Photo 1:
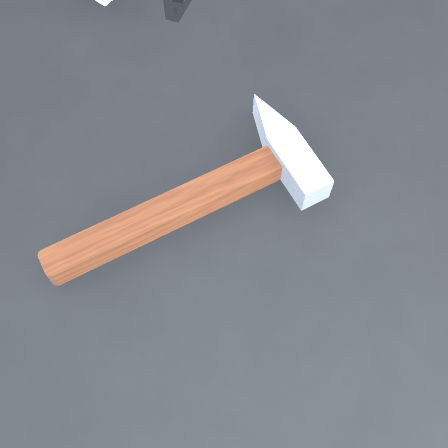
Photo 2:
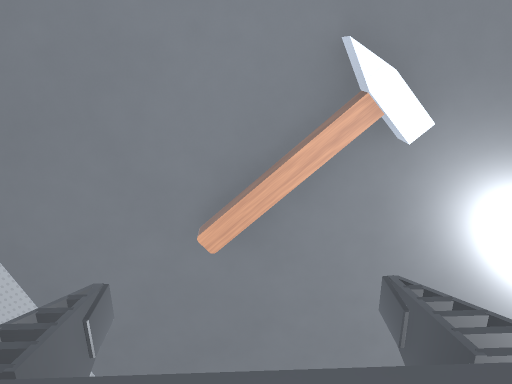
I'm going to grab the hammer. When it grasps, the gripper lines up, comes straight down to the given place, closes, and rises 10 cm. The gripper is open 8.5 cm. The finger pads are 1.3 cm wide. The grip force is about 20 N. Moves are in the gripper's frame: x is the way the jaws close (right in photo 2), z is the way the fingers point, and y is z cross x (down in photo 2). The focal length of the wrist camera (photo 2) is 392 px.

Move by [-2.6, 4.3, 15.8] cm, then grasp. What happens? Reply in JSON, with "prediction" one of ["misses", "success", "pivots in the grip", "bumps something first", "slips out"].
{"prediction": "pivots in the grip"}

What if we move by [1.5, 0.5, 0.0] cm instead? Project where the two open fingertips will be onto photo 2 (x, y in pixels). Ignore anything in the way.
[161, 311] and [424, 303]

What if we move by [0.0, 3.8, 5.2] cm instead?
[157, 303] and [336, 298]

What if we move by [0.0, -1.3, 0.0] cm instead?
[106, 264] and [383, 257]

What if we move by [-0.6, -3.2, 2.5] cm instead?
[104, 181] and [347, 176]

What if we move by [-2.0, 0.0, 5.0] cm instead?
[101, 233] and [297, 229]

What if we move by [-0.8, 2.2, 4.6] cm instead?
[132, 280] and [322, 275]

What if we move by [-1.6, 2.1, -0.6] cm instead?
[65, 371] and [331, 362]
